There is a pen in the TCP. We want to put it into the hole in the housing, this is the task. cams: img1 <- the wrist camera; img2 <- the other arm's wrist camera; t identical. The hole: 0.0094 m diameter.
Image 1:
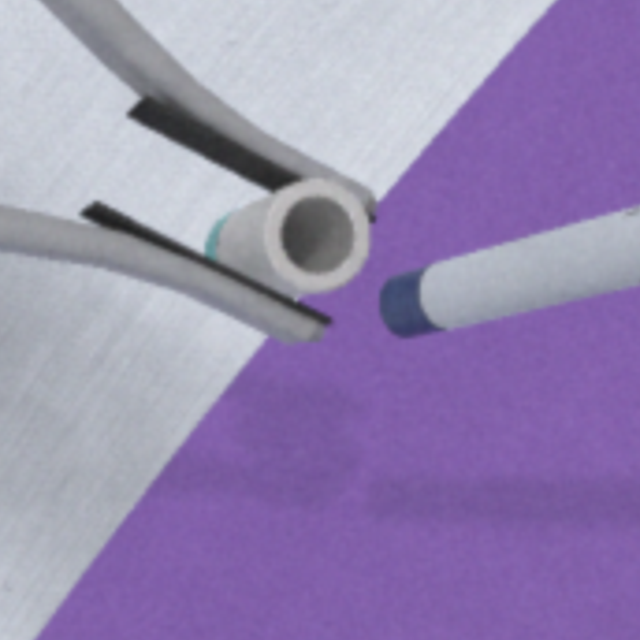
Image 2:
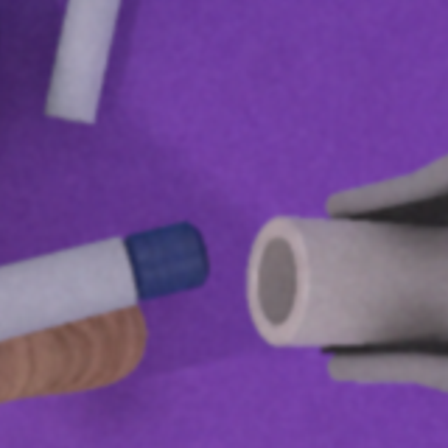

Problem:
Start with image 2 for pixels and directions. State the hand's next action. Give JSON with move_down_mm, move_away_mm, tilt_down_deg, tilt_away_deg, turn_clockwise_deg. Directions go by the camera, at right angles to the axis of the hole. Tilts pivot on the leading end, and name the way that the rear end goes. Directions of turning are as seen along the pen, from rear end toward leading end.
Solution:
{"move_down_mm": 3.0, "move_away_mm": -12.5, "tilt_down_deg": -15, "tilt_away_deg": -13, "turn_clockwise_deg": 0}
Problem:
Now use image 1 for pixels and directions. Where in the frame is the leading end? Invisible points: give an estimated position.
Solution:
(399, 307)
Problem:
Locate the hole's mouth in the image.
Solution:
(319, 235)
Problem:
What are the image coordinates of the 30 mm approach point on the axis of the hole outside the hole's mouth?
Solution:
(400, 211)
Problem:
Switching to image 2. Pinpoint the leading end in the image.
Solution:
(202, 251)
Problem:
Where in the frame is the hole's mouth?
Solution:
(274, 281)
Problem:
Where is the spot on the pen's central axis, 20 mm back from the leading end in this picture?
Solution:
(32, 295)
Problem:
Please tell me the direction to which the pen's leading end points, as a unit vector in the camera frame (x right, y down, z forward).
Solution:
[0.93, -0.26, 0.27]
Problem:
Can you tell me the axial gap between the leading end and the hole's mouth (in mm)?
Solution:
3 mm
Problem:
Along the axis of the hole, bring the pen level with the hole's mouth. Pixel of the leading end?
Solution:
(225, 252)
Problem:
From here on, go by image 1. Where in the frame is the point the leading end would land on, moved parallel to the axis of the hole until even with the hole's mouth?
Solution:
(391, 308)
